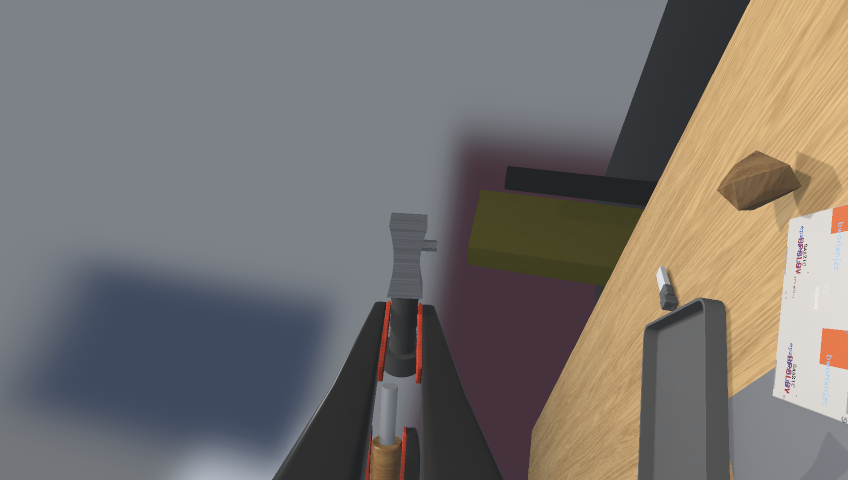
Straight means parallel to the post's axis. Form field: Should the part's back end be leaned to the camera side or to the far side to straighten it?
The back end should be leaned 20.2° to the far side.
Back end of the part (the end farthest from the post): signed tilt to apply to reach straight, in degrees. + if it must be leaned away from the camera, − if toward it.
20.2°
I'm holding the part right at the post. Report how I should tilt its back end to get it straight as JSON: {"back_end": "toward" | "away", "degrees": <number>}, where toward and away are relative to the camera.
{"back_end": "away", "degrees": 20.2}
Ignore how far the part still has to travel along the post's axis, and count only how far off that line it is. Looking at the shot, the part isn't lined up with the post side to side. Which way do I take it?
Left
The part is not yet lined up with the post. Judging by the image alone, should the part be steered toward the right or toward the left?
Toward the left
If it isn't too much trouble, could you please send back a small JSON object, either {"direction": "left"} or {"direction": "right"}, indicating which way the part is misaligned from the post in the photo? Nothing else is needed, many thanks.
{"direction": "right"}
